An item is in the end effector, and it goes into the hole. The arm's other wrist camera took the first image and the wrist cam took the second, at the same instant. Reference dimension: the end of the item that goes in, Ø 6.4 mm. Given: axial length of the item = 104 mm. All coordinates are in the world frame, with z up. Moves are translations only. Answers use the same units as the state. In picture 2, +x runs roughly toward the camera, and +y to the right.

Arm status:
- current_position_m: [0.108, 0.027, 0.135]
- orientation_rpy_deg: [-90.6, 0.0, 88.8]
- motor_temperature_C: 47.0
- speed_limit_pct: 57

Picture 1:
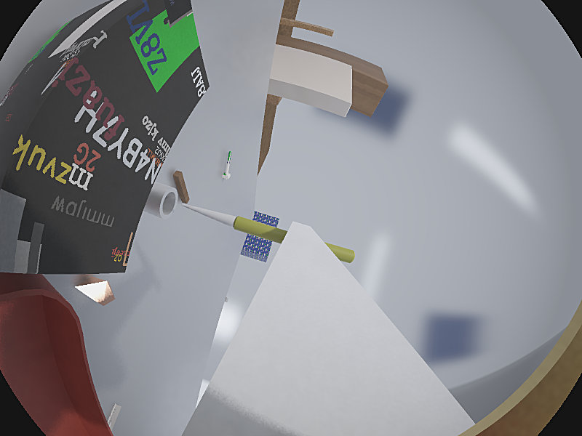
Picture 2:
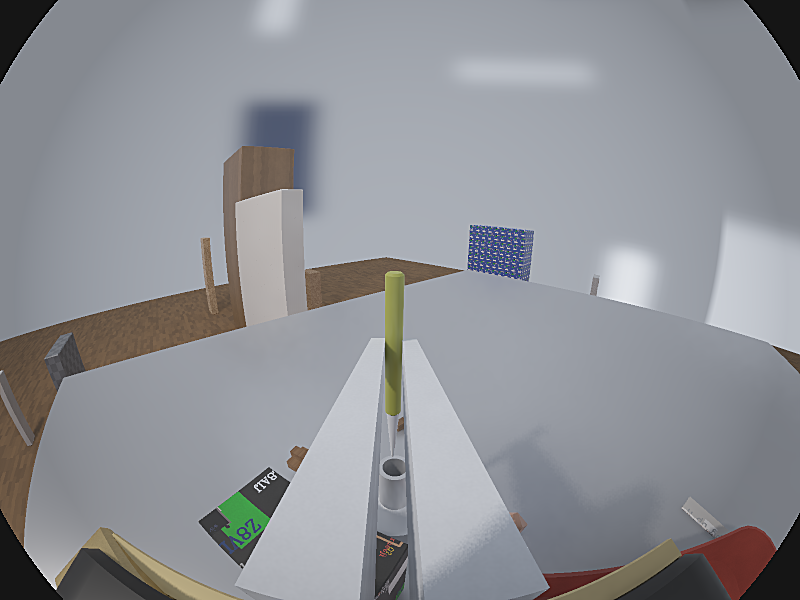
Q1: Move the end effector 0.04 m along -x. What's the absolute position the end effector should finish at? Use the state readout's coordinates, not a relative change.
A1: [0.068, 0.027, 0.135]
